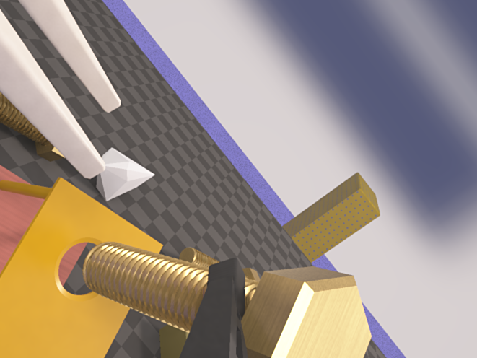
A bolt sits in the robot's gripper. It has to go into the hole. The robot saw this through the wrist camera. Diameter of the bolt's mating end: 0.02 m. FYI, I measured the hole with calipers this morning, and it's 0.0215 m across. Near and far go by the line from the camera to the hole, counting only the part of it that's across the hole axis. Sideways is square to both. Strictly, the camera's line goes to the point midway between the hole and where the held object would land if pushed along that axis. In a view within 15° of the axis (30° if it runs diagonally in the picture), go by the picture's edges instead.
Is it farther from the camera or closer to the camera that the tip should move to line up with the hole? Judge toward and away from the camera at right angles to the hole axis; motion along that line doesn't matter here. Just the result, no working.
farther
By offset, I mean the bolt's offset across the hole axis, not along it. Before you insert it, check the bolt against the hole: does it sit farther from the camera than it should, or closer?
Closer
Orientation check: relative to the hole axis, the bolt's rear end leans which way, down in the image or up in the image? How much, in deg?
0 degrees
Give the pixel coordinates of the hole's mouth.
(85, 269)
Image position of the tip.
(106, 267)
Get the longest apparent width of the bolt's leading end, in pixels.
51 px
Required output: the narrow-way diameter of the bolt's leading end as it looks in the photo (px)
43 px
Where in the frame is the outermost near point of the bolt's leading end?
(85, 259)
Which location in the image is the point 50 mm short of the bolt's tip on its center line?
(190, 296)
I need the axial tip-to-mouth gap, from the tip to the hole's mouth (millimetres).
22.0 mm
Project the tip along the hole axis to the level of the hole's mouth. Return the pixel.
(77, 257)
